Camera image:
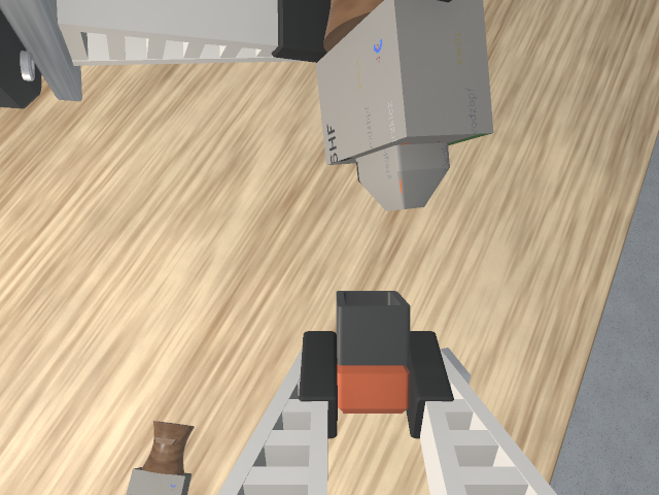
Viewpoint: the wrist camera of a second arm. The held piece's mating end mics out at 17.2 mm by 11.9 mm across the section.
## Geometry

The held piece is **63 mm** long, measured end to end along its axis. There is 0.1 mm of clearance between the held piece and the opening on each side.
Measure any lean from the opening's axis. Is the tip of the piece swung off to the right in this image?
Yes.

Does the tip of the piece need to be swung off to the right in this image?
No.

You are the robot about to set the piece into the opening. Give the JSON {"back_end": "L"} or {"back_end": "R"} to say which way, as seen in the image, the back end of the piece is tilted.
{"back_end": "L"}

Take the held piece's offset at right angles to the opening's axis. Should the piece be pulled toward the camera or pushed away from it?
pushed

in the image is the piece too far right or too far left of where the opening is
too far right

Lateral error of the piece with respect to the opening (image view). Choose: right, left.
Right

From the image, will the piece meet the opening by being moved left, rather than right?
Yes
